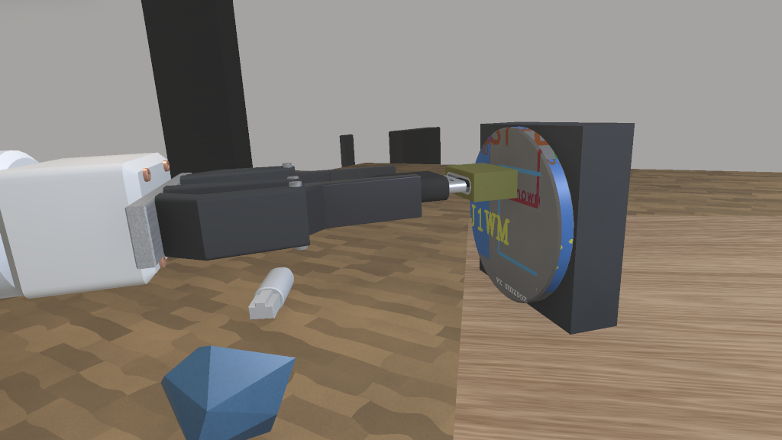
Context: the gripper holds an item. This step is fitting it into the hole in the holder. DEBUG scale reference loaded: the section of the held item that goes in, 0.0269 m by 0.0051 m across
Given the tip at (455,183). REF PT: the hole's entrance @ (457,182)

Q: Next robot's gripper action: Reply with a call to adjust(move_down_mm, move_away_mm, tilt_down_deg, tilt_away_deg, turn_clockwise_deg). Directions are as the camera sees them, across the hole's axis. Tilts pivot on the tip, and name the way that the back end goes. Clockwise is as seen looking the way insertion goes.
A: adjust(-0.1, 0.0, 0, 0, 0)
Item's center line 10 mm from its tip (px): (435,184)
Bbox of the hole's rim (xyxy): [447, 173, 469, 193]
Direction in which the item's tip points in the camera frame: [0.96, -0.11, 0.24]
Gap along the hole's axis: 1.5 mm
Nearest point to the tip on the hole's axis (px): (455,183)
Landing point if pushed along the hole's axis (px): (457,182)
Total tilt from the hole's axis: 0°
